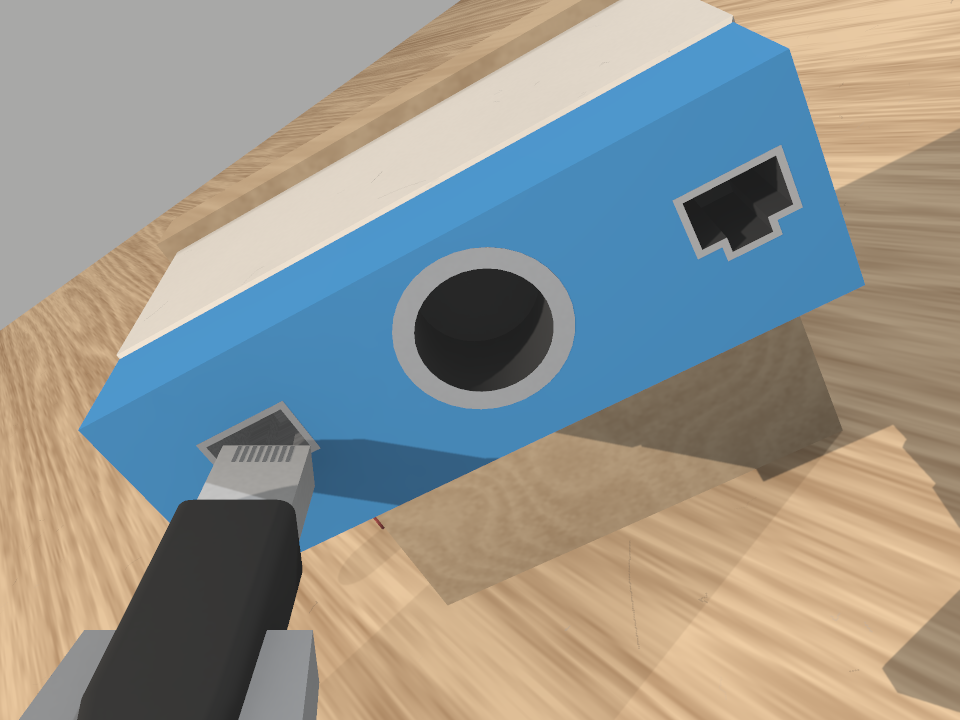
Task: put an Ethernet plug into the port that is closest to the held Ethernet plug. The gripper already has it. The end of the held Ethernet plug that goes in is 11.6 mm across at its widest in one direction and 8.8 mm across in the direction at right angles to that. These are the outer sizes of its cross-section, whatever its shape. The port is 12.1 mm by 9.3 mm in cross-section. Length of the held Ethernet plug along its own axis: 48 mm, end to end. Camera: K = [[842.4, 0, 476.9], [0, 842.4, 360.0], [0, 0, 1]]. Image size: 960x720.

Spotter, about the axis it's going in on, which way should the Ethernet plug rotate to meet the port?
Counterclockwise

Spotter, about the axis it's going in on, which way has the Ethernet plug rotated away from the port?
Clockwise

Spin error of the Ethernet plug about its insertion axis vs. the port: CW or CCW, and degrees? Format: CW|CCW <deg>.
CW 28.3

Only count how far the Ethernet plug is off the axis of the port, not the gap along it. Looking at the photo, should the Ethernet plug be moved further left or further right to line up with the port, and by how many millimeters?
Further left, 2.0 mm

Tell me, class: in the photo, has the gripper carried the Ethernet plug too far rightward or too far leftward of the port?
It has carried it too far rightward.

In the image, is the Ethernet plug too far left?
No

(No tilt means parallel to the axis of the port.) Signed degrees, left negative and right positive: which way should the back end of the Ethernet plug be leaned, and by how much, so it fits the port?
+4.7°

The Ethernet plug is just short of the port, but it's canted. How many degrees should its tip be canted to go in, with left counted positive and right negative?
+4.7°

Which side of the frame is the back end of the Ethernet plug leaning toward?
Left
